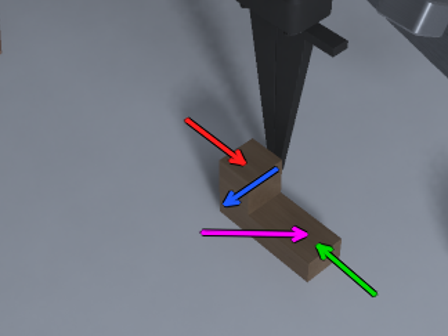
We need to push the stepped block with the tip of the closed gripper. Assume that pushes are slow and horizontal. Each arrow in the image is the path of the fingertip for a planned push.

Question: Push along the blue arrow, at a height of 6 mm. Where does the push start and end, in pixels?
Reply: From (276, 169) to (225, 203)

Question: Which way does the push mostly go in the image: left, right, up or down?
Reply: left

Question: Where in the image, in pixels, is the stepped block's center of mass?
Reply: (268, 207)

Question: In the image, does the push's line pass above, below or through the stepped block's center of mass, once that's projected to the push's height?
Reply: Above it

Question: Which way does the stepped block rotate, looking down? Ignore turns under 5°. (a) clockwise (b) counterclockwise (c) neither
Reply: b
